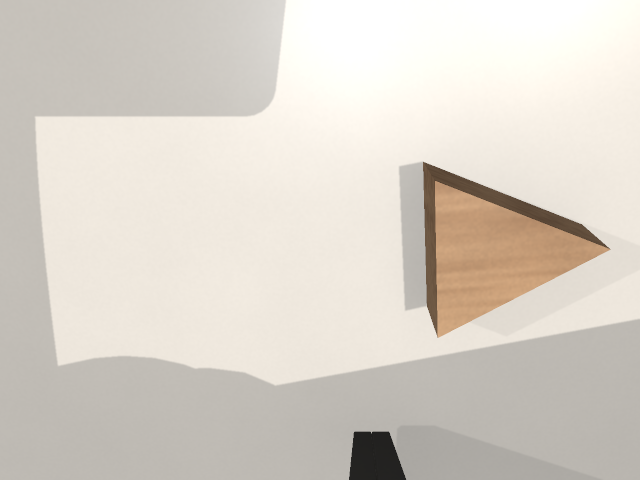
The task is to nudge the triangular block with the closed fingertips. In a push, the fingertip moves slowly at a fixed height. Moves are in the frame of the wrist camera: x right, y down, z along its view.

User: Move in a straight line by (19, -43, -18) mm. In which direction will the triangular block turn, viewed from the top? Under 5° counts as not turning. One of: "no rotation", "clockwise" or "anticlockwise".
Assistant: clockwise

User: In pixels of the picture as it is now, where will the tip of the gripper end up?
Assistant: (479, 257)
